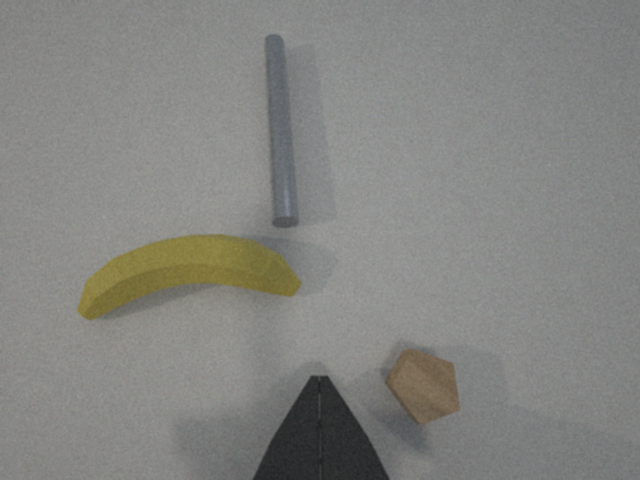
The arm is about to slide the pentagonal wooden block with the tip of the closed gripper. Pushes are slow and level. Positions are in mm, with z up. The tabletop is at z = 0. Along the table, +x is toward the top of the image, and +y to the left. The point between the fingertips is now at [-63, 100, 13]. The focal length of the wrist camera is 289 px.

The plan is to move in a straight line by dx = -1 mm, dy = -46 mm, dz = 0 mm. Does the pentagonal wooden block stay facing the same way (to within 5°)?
Yes

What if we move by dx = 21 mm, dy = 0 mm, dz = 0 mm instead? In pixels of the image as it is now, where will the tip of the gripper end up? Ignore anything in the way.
[319, 339]
